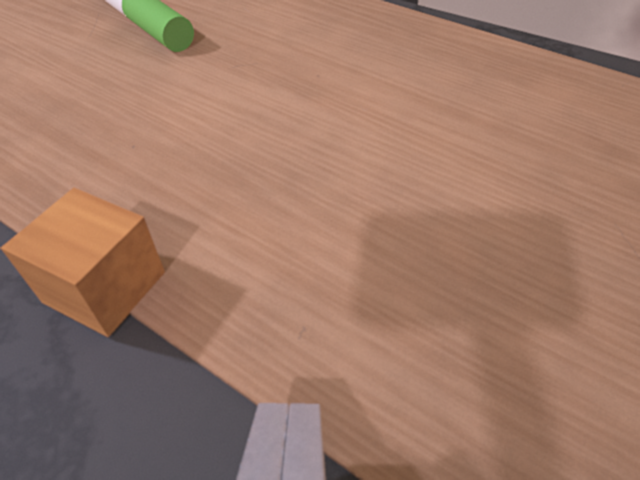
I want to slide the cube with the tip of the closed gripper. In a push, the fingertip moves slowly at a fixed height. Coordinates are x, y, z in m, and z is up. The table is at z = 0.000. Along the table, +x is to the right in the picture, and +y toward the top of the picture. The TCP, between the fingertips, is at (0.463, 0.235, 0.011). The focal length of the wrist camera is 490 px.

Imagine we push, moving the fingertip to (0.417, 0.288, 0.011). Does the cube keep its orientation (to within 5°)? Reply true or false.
false

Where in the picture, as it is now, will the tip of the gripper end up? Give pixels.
(134, 250)

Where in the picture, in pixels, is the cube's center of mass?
(90, 261)
